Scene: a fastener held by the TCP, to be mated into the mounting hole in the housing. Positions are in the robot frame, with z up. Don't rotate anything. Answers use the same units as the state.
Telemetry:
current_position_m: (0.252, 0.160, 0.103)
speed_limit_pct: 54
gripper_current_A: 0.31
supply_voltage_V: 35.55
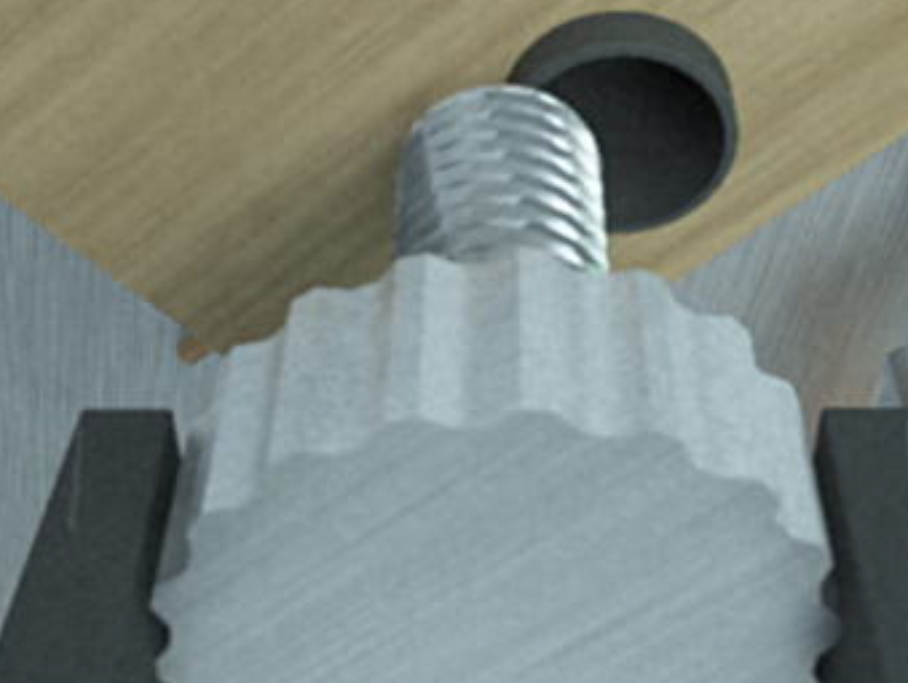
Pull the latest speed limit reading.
54%
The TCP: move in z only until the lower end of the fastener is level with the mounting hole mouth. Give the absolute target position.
(0.252, 0.160, 0.102)
